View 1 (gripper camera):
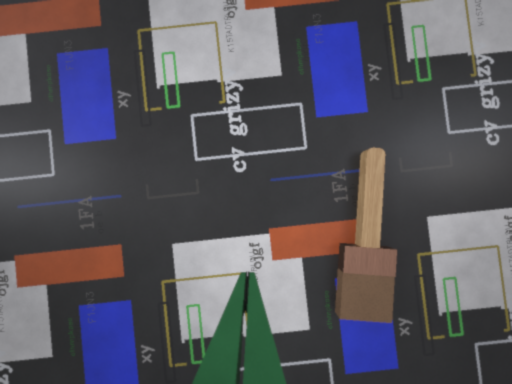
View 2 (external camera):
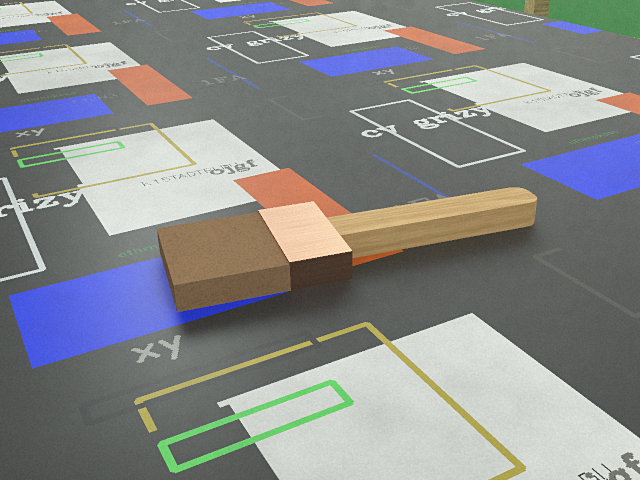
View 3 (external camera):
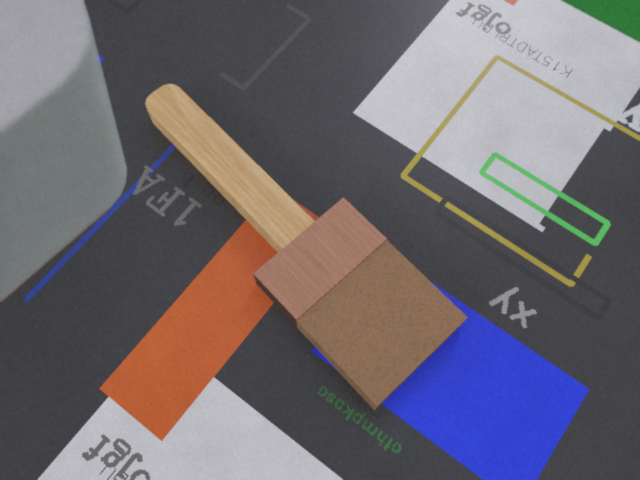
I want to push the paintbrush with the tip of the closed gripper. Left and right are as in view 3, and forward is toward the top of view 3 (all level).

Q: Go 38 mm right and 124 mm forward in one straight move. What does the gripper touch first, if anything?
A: Nothing
